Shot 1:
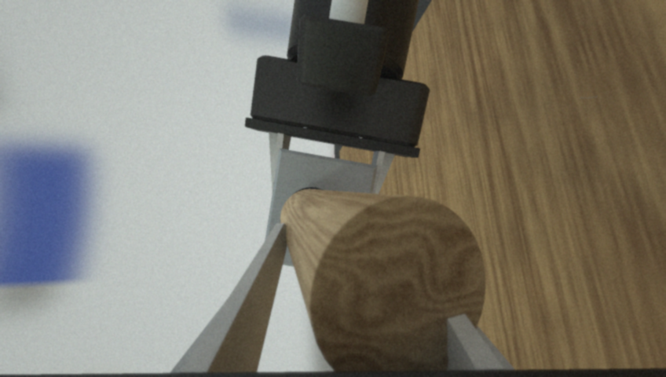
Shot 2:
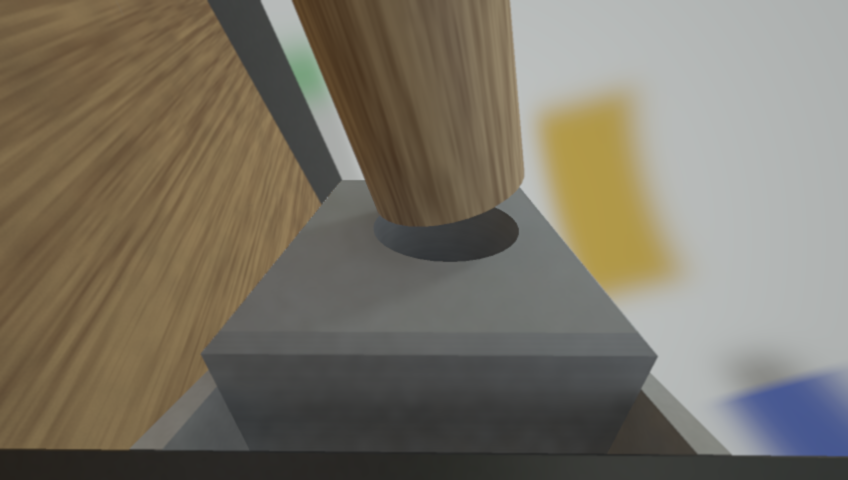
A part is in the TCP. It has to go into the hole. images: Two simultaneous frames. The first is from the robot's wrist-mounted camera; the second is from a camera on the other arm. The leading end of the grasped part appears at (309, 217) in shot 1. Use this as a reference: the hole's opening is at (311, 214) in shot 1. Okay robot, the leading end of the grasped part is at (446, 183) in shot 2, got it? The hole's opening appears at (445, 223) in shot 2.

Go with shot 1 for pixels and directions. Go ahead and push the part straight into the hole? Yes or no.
No. Swing the part's tail end 16 deg left and 3 deg toward the bottom of the picture, pivoting on its tip. Then slide it straight in.
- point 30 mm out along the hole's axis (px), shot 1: (304, 225)
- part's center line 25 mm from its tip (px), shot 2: (414, 49)
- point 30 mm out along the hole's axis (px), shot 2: (450, 71)
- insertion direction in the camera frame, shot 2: [0.00, 0.88, 0.48]
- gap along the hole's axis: 9 mm
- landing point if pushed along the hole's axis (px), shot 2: (445, 222)
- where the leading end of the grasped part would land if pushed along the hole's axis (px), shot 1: (311, 214)
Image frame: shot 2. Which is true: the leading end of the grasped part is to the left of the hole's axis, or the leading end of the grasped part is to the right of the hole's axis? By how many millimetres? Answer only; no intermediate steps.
0 mm
